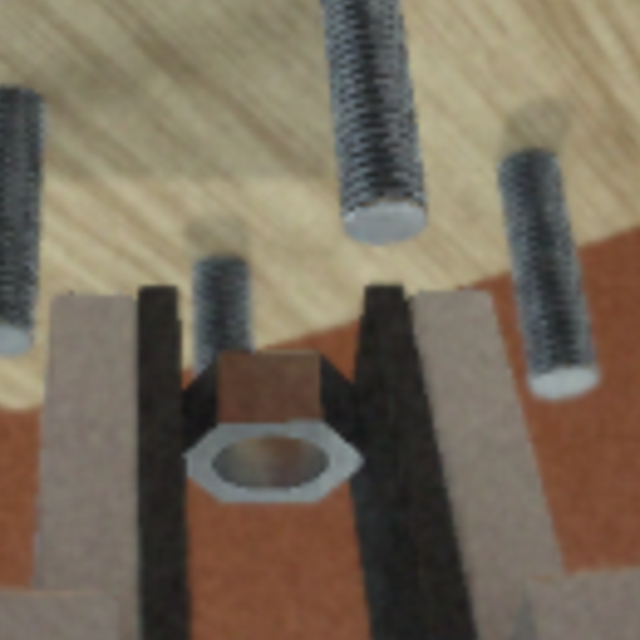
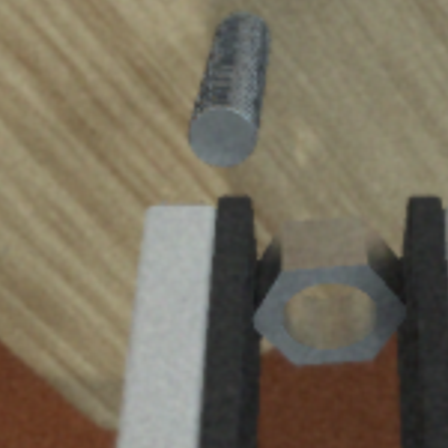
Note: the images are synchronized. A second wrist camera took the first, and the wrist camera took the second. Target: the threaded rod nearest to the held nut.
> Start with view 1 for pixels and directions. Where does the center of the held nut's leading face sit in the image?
(269, 391)

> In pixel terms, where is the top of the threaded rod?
(386, 225)

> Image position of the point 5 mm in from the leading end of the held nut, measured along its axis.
(270, 462)

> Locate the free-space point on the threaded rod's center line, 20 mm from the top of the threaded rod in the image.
(415, 503)

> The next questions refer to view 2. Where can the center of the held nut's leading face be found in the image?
(326, 266)

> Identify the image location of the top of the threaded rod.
(221, 138)

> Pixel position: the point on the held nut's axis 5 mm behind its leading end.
(329, 316)

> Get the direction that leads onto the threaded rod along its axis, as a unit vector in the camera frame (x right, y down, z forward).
[-0.01, -0.67, 0.74]

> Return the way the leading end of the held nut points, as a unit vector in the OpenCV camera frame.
[-0.05, -0.77, 0.64]

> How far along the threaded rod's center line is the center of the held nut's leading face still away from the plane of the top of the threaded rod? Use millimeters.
13.6 mm

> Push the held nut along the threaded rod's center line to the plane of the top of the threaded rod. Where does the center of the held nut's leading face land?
(327, 171)

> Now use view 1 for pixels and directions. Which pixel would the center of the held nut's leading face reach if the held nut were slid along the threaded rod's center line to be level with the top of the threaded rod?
(259, 201)

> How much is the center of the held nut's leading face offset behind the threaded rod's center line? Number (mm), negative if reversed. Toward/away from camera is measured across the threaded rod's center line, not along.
-4.5

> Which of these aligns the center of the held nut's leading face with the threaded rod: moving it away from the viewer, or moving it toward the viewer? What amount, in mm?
4.5 mm away

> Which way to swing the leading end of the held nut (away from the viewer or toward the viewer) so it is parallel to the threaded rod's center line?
toward

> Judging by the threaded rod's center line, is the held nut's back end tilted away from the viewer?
no

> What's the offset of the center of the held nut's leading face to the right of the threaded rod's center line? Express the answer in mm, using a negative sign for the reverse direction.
-8.1

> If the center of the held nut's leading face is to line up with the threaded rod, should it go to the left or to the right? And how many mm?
8.1 mm right

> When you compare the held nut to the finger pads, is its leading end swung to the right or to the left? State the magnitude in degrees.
2 degrees right
